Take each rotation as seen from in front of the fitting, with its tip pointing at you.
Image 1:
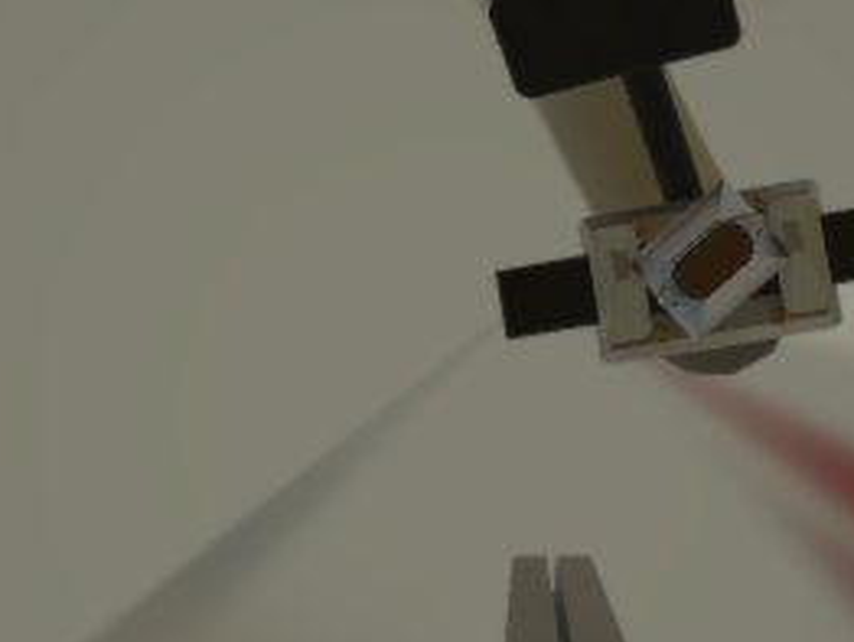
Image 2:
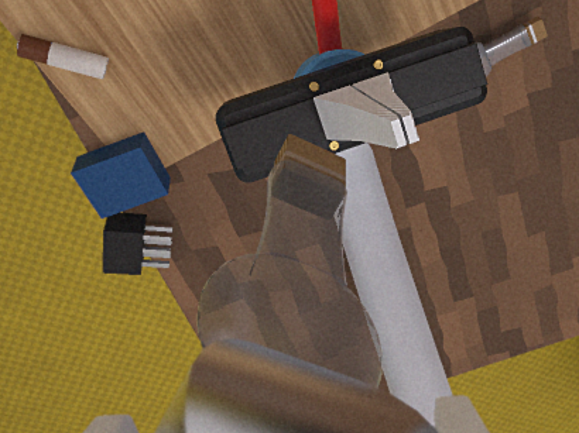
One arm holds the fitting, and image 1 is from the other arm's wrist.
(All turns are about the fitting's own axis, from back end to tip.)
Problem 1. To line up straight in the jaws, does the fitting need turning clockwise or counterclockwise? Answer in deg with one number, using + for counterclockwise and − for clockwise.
-31
